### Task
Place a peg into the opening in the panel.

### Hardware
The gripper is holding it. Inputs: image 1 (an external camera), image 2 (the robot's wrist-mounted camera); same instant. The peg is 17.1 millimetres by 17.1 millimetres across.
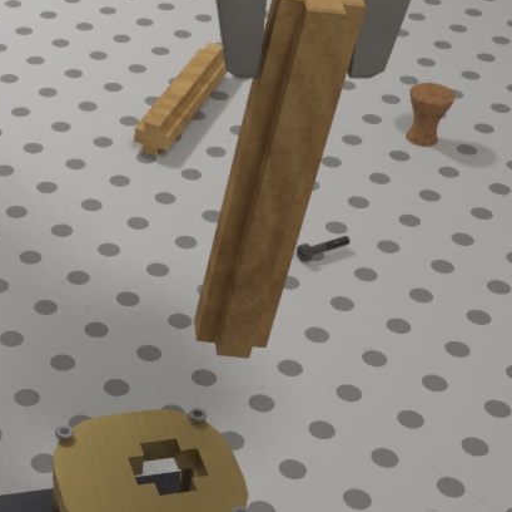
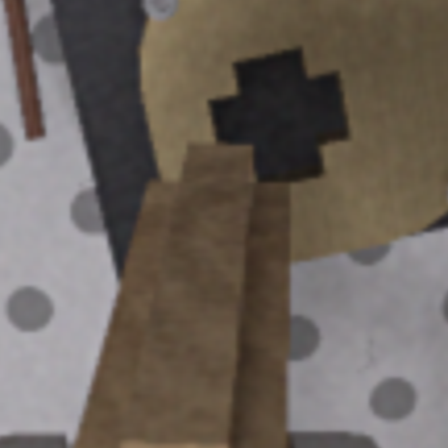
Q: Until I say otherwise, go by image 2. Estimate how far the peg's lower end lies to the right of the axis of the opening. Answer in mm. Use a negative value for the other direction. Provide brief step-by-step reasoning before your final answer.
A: Leading end at (218, 211), opening at (279, 119)
Gap along the axis ≈ 44.9 mm
Pushed straight in, it lands at (203, 128)
Its miss has a component of 76.1 px to the left
Scale that way ≈ 6.86 px/mm
Offset = 76.1 / 6.86 = 11.1 mm
So: -11.1
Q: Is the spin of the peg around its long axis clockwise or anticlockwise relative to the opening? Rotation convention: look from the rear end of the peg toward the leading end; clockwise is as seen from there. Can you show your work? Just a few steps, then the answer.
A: Across its leading end, its midline runs from (153, 209) to (284, 213)
Matched to the opening, that would run from (155, 224) to (283, 198)
So it's rolled about 13° clockwise
So: clockwise
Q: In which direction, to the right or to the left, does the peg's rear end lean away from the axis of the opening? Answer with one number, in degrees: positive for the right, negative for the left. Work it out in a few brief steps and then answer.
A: Leading end at (218, 211)
50 mm back along its center line: (198, 359)
If it were straight, that would be at (245, 353)
The difference has a component of 46.7 px to the left
At about 10.47 px/mm, that's 46.7 / 10.47 = 4.5 mm
Its rear end leans asin(4.5 / 50) = 5° that way, so its leading end points to the right
So: -5
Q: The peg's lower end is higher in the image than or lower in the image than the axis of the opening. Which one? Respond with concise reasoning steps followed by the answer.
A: Leading end at (218, 211), opening at (279, 119)
Gap along the axis ≈ 44.9 mm
Pushed straight in, it lands at (203, 128)
Its miss has a component of 8.7 px toward the bottom of the picture
Scale that way ≈ 6.8 px/mm
Offset = 8.7 / 6.8 = 1.3 mm
So: lower
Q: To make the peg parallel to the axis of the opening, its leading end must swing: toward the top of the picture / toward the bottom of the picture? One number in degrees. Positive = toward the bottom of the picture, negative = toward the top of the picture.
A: 1
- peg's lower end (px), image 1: (229, 335)
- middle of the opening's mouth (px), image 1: (167, 466)
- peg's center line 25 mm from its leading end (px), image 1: (251, 252)
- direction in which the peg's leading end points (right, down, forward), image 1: [-0.10, 0.77, 0.63]
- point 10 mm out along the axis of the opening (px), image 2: (285, 135)
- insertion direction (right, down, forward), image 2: [0.02, -0.39, 0.92]
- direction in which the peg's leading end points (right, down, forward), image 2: [0.11, -0.40, 0.91]
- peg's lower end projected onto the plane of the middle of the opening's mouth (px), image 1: (209, 464)
